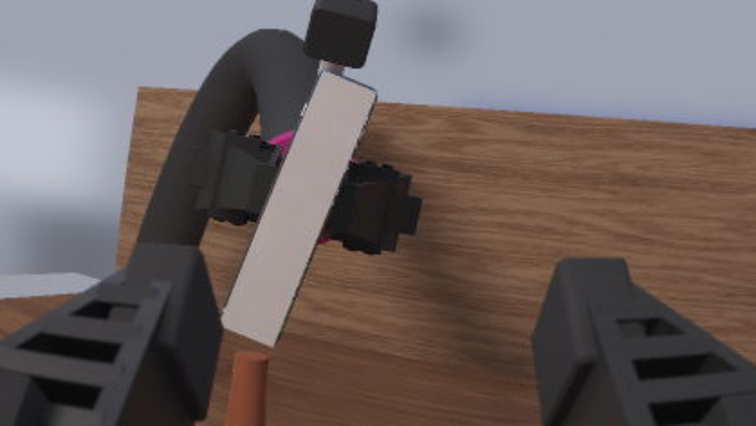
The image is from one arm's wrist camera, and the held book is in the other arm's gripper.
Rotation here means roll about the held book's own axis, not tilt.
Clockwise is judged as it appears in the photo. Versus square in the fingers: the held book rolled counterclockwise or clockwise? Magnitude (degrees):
Clockwise, 10°

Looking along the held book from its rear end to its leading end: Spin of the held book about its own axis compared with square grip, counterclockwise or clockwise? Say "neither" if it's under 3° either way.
Counterclockwise

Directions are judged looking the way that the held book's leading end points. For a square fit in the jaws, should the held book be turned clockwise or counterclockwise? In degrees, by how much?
Clockwise, 10°

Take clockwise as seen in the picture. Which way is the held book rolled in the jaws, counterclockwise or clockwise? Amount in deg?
Clockwise, 10°
